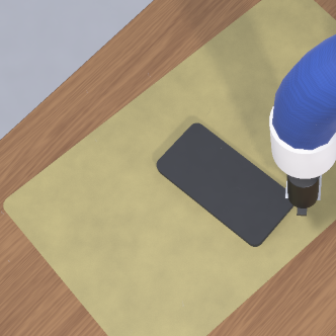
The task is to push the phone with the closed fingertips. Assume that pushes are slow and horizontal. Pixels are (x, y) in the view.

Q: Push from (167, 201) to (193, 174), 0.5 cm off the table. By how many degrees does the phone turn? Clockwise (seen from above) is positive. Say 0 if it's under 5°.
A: 16
